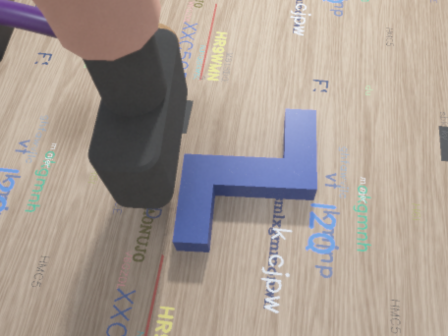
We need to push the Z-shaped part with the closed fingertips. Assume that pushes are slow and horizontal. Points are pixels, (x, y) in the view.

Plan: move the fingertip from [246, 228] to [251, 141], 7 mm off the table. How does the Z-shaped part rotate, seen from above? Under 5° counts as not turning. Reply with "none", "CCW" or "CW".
none
